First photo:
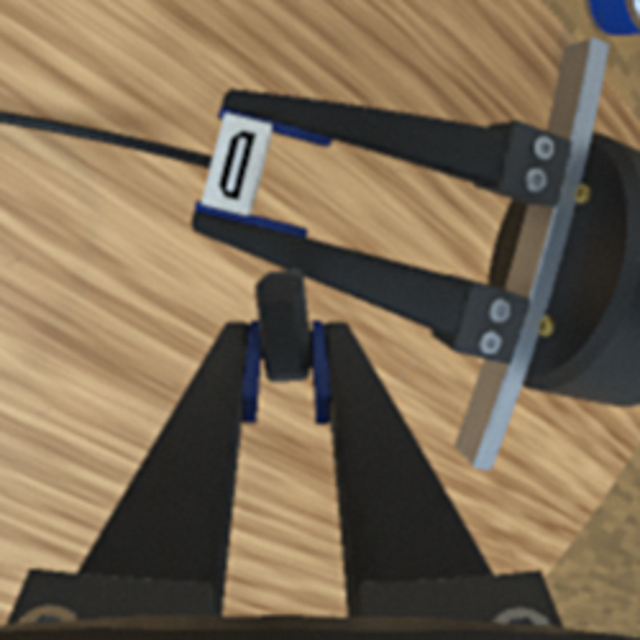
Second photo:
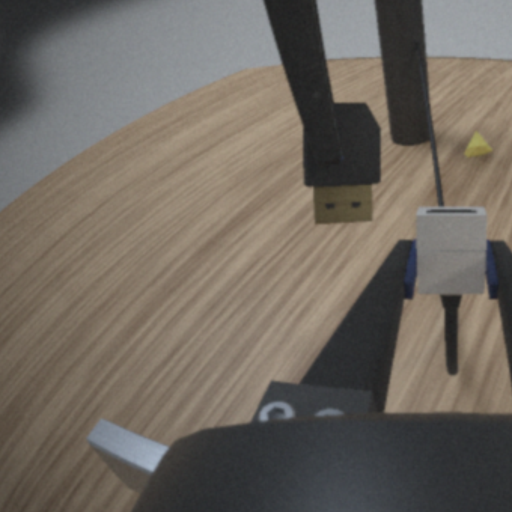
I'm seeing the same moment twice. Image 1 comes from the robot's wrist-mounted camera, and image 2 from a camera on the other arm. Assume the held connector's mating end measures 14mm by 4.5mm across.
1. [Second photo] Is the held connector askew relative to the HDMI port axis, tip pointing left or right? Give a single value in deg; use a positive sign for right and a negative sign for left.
-1
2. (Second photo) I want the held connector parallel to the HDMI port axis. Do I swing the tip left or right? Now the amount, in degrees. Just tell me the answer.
1° right
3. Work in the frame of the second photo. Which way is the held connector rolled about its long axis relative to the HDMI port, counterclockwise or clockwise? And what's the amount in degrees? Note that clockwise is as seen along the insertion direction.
22° counterclockwise
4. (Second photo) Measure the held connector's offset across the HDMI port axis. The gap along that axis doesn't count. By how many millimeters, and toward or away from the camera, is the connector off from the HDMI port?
14.6 mm toward the camera.
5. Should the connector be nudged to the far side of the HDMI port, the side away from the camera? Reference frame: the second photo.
Yes
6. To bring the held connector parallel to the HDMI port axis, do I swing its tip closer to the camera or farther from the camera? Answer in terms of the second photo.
Farther
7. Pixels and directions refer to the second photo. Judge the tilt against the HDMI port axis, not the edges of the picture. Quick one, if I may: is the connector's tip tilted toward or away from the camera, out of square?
Toward
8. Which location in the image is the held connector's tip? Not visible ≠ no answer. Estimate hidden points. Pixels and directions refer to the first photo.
(290, 310)
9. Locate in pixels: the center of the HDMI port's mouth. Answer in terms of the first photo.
(236, 164)
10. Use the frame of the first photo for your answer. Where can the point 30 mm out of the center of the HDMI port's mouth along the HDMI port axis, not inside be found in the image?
(223, 154)
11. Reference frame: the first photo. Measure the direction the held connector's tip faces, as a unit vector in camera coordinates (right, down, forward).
[0.09, -0.11, 0.99]
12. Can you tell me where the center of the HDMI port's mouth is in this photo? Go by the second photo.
(451, 210)
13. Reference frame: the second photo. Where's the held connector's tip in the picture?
(343, 221)
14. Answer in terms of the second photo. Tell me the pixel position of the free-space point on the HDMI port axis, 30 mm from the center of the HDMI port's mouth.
(451, 103)
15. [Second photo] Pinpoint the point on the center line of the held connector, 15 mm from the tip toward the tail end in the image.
(341, 159)
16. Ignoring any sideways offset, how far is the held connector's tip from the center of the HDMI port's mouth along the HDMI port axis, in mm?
1.6 mm
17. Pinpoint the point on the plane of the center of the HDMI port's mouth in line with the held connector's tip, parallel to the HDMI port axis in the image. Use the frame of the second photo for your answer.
(343, 228)
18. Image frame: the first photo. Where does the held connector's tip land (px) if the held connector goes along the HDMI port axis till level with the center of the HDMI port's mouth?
(290, 309)
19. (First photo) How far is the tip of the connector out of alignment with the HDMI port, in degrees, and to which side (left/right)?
4 degrees, right
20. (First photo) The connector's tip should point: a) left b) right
a
